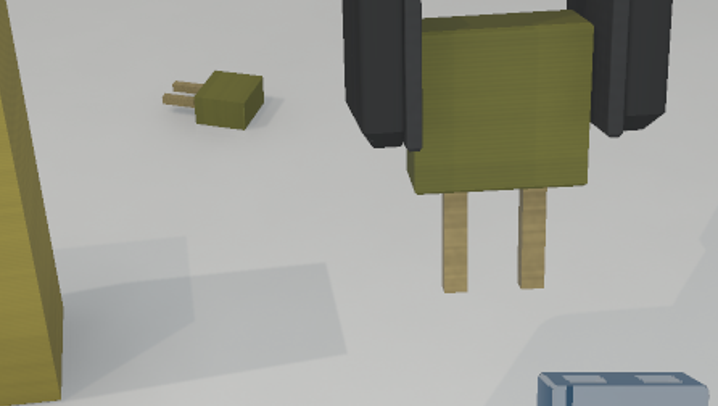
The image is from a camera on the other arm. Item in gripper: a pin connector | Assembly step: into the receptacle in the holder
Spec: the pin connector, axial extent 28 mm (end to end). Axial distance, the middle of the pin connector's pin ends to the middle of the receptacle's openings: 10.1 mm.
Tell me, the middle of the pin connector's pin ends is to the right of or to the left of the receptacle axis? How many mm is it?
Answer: 14 mm left

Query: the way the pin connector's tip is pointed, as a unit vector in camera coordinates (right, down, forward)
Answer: [0.06, 0.92, 0.40]

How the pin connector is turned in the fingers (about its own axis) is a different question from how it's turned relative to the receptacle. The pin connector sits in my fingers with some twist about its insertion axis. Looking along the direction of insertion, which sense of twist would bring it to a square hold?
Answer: Counterclockwise

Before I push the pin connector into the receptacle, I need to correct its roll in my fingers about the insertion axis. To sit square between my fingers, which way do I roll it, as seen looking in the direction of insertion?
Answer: Counterclockwise

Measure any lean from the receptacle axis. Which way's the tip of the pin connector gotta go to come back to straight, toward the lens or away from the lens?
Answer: Toward

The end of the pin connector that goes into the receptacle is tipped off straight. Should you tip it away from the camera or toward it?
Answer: toward

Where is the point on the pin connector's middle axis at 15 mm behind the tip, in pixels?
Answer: (494, 147)

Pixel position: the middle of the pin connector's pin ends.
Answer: (492, 286)

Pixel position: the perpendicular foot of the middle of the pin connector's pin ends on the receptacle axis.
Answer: (626, 285)

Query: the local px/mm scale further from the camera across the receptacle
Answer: 1.8

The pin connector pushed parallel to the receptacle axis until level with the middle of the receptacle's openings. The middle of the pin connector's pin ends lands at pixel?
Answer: (489, 380)

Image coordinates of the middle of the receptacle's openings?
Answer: (621, 378)

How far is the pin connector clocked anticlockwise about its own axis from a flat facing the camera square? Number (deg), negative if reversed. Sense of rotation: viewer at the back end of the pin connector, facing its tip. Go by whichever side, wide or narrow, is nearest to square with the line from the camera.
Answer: 9

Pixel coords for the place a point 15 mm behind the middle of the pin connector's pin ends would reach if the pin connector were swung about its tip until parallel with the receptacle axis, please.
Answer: (497, 142)

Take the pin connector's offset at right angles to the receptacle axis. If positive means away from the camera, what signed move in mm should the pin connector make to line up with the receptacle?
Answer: +4 mm
